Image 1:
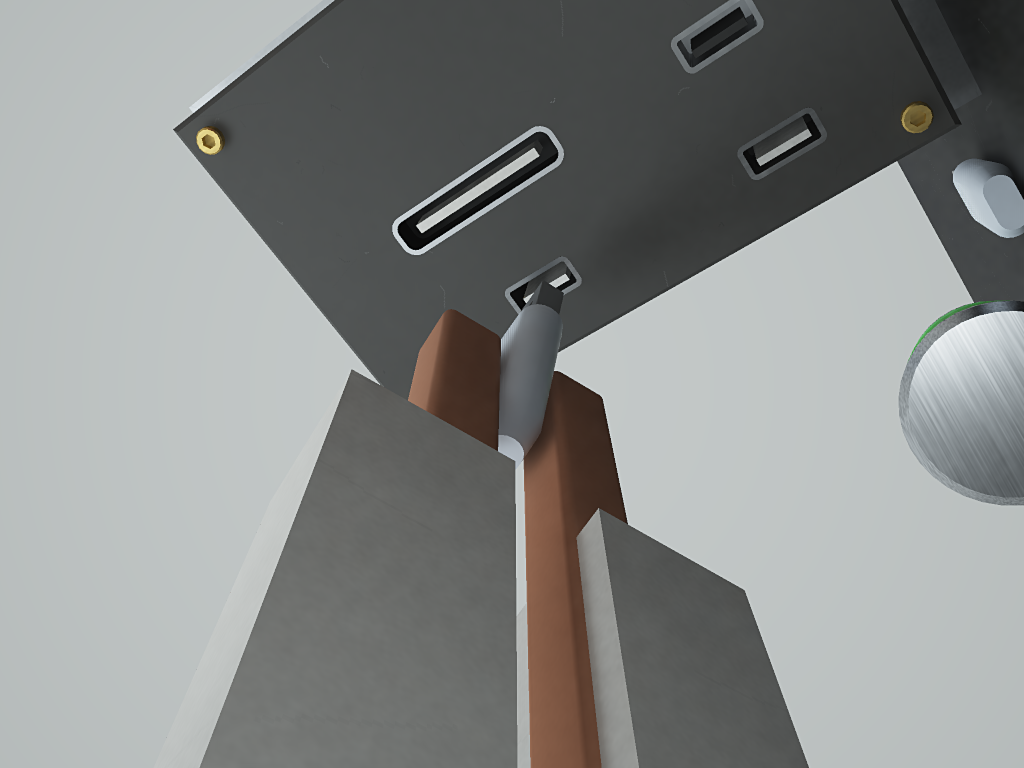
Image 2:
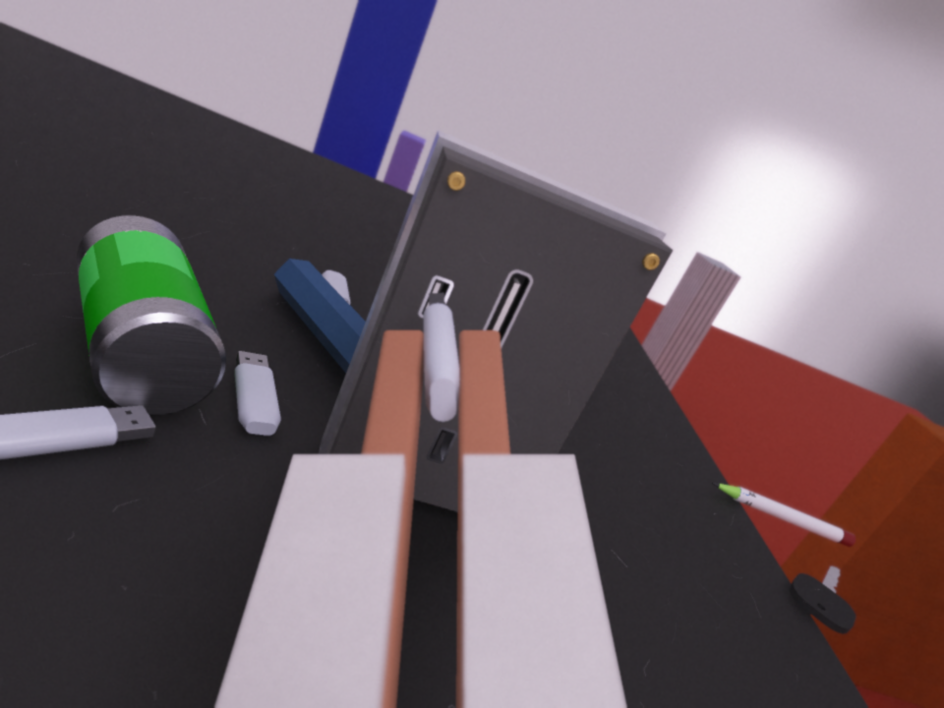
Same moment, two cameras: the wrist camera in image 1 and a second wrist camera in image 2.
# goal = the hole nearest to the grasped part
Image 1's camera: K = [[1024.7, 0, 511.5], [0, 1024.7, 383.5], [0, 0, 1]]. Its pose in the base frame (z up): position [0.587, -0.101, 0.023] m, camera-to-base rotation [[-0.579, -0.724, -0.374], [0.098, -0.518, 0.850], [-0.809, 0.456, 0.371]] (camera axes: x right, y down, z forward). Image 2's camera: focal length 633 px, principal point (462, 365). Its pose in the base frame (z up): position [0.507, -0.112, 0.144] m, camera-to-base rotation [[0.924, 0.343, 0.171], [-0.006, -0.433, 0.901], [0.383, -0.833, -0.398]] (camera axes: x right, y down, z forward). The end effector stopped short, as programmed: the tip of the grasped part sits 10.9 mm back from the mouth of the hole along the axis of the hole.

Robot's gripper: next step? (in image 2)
Roll the grasped part 23° clockwise, as seen from its back end. Then push it straight in.
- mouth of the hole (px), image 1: (543, 287)
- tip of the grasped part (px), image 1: (535, 311)
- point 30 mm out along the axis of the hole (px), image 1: (522, 359)
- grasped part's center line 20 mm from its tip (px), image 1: (521, 363)
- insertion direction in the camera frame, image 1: [0.13, -0.47, 0.87]
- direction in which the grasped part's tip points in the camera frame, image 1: [0.13, -0.47, 0.87]
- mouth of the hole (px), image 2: (435, 299)
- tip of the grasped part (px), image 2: (436, 312)
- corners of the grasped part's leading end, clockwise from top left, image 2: (428, 292), (444, 292), (444, 331), (429, 331)
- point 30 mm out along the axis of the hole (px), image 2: (438, 340)
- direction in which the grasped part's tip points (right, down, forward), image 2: [-0.06, -0.45, 0.89]
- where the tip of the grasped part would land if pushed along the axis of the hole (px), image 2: (435, 298)
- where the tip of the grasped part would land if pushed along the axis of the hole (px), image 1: (542, 287)
